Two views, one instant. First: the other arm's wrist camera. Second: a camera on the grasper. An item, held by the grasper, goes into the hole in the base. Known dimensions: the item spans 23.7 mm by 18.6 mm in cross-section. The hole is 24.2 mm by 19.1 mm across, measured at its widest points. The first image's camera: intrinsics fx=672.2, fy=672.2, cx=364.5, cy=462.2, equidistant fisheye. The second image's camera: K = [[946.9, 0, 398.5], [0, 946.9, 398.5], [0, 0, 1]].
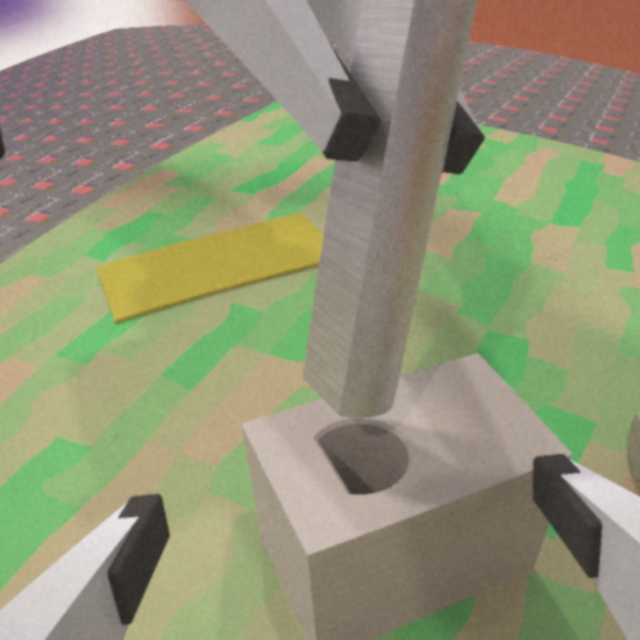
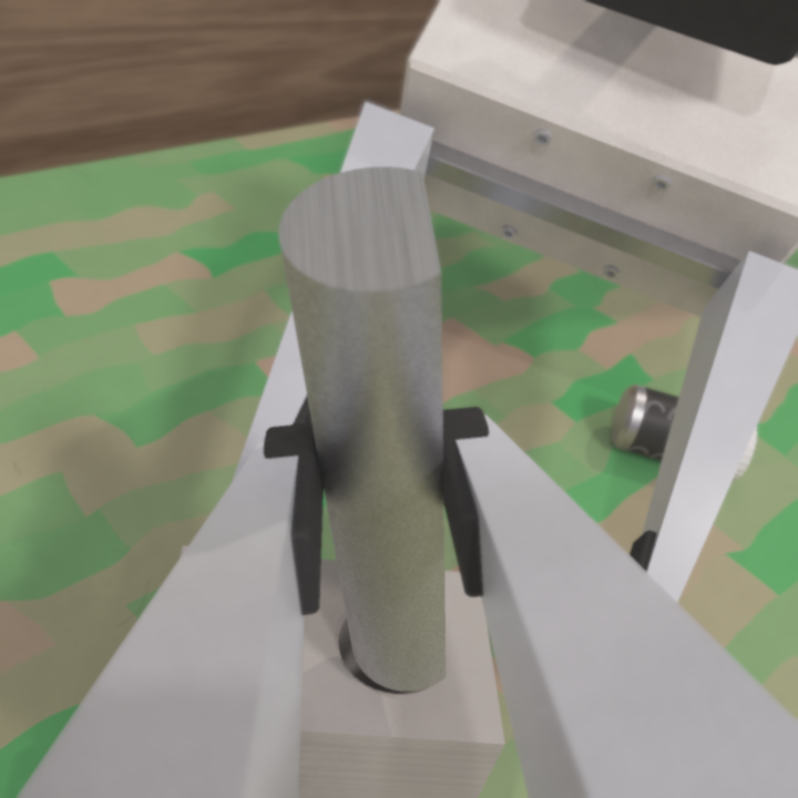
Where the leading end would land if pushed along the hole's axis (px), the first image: (345, 434)

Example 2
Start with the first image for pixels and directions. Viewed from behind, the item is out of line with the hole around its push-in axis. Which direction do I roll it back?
Clockwise

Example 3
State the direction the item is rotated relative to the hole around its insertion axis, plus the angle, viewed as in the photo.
counterclockwise, 3°

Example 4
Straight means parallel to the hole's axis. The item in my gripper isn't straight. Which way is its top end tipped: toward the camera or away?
Away from the camera.

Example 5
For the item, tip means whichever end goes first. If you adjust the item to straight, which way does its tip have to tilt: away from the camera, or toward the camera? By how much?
Away from the camera, 15 degrees
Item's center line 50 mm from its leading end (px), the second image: (397, 499)
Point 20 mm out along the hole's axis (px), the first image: (359, 391)
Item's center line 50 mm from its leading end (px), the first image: (382, 184)
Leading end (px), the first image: (344, 393)

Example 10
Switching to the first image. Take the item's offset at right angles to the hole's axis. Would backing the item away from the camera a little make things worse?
Yes

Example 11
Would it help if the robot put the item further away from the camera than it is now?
No
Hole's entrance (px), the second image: (392, 643)
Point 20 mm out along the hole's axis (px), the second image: (411, 586)
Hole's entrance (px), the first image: (359, 454)

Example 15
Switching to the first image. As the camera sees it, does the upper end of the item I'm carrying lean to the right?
Yes

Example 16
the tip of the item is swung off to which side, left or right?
left
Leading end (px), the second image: (408, 636)
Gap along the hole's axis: 13.4 mm
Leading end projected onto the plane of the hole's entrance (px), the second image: (395, 674)

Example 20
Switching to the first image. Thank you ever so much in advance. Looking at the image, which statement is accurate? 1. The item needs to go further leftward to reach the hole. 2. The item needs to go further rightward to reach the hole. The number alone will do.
2

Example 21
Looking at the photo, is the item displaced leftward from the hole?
Yes

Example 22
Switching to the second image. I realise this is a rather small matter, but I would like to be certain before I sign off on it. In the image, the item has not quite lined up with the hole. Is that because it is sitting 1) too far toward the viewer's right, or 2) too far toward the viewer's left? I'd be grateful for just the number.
1

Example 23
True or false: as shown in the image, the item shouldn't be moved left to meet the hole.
False

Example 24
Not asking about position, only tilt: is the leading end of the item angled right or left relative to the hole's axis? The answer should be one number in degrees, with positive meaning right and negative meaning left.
11

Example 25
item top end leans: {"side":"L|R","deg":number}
{"side":"L","deg":11}
